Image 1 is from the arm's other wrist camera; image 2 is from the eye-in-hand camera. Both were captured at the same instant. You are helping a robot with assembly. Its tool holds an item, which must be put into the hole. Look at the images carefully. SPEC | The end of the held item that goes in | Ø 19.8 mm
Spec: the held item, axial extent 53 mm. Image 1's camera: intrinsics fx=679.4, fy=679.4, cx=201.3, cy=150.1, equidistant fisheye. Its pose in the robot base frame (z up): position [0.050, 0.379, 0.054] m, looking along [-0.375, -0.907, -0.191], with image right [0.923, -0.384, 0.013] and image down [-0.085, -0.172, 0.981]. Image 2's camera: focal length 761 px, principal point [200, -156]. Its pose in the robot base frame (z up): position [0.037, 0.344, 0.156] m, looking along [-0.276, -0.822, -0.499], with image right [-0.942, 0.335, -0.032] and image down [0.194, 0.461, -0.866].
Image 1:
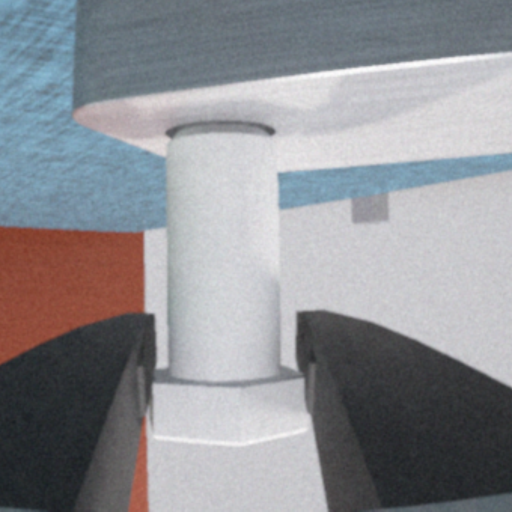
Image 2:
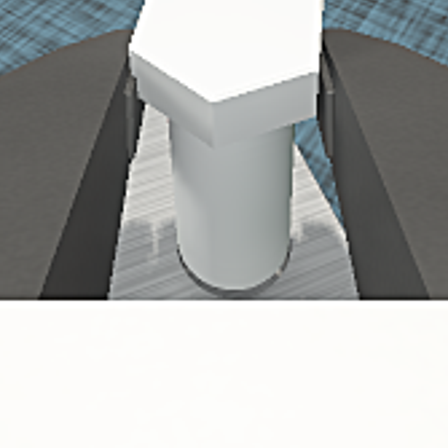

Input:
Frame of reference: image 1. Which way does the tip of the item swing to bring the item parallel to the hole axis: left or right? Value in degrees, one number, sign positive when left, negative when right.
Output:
0.0
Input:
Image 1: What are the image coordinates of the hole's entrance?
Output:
[220, 133]
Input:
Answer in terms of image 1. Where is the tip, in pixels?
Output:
[221, 134]
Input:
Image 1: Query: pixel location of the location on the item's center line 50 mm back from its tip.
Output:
[225, 413]
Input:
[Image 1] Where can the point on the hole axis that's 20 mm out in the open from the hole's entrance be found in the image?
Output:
[222, 244]
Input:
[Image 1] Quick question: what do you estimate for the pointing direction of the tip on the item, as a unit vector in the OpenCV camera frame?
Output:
[-0.01, -0.98, 0.19]
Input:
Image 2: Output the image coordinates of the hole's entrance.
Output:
[233, 240]
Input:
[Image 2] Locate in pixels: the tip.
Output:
[233, 240]
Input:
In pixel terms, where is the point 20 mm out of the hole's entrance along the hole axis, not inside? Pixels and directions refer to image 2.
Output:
[232, 167]
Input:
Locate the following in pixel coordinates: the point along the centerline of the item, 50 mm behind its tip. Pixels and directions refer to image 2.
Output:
[230, 30]
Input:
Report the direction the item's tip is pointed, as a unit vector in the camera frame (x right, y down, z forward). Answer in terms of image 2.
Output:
[0.03, 0.87, 0.50]
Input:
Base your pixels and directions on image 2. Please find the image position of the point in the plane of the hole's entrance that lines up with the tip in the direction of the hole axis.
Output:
[233, 240]
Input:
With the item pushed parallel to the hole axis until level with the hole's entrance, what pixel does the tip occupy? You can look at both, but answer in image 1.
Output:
[221, 133]
